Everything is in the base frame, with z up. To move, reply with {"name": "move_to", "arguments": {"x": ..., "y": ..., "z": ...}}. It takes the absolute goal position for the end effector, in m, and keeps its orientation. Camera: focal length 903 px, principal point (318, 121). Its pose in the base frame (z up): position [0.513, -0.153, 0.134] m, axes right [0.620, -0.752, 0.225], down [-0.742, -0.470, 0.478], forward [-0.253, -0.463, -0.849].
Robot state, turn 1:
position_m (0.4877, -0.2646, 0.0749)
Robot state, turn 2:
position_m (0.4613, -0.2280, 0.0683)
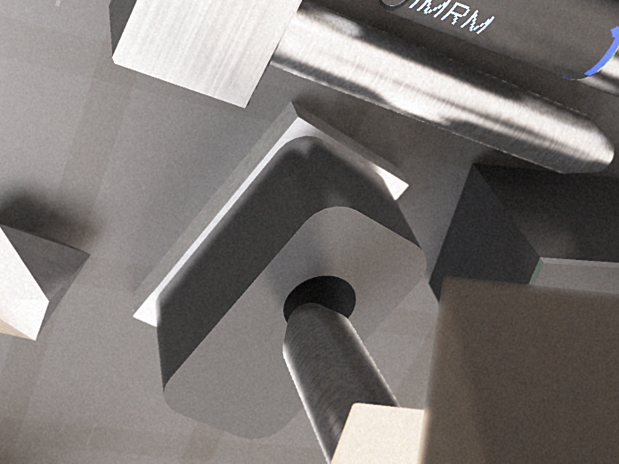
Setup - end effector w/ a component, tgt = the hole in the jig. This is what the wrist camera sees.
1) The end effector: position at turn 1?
(0.4877, -0.2646, 0.0749)
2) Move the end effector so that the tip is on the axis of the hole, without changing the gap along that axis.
{"name": "move_to", "arguments": {"x": 0.4634, "y": -0.2293, "z": 0.0683}}
